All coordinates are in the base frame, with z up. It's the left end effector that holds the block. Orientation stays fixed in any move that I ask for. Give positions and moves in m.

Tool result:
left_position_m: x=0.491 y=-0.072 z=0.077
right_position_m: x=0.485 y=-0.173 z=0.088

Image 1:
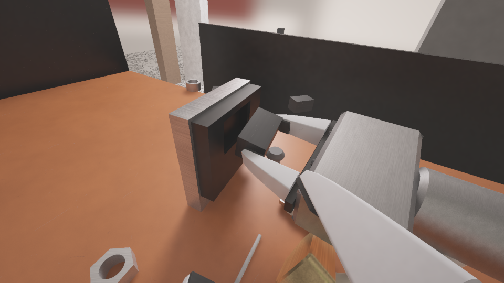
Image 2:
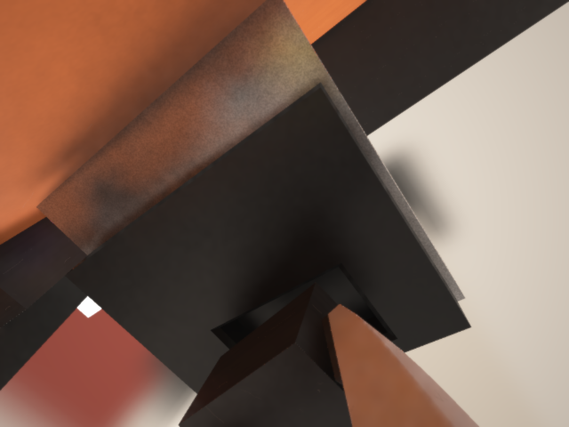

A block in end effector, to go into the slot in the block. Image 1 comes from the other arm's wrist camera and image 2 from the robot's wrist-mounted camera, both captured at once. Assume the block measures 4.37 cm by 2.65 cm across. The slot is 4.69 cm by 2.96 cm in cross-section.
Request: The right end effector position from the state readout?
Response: x=0.485 y=-0.173 z=0.088
